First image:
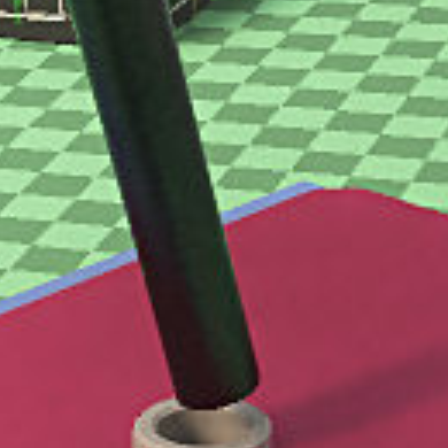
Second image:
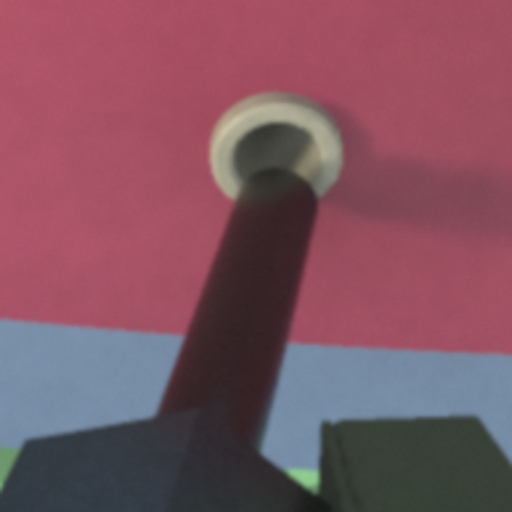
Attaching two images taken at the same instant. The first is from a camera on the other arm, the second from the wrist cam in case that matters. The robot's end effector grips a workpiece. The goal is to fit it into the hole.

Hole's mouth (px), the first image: [202, 423]
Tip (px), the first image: [218, 387]
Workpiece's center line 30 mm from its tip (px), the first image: [134, 69]
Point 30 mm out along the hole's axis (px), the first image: [207, 92]
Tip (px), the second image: [277, 204]
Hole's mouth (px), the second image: [277, 161]
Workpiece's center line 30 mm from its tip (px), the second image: [216, 406]
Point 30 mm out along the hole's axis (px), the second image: [302, 397]
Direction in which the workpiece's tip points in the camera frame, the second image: [0.20, -0.36, 0.91]
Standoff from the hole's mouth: 4.1 mm
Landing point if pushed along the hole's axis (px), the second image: [274, 178]
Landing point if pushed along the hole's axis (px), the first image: [217, 429]
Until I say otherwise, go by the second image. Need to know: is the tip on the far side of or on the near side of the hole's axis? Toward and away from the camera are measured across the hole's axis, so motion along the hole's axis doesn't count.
Far side
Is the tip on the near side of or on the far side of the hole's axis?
Far side
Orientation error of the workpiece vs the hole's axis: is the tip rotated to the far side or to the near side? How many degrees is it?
Far side, 10 degrees
